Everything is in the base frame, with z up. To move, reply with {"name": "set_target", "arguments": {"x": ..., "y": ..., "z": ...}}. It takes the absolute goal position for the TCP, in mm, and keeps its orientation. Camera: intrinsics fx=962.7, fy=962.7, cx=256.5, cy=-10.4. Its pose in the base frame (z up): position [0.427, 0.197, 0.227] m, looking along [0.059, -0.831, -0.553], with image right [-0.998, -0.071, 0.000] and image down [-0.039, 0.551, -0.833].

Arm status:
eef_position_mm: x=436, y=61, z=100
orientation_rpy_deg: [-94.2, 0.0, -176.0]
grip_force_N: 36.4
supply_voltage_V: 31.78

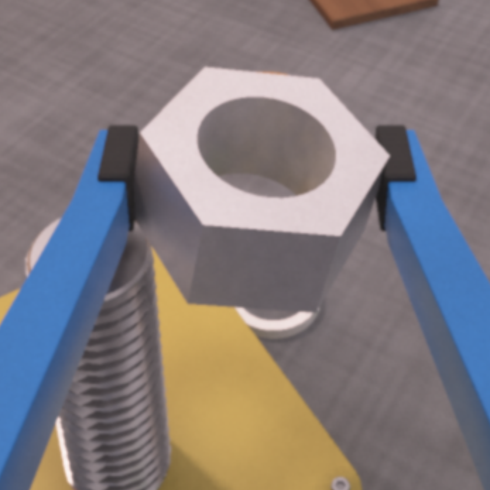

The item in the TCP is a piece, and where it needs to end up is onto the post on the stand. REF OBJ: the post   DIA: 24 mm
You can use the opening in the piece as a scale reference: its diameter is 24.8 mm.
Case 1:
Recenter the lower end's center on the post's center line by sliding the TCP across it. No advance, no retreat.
{"name": "set_target", "arguments": {"x": 466, "y": 66, "z": 100}}
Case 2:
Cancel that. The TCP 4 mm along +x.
{"name": "set_target", "arguments": {"x": 440, "y": 61, "z": 100}}
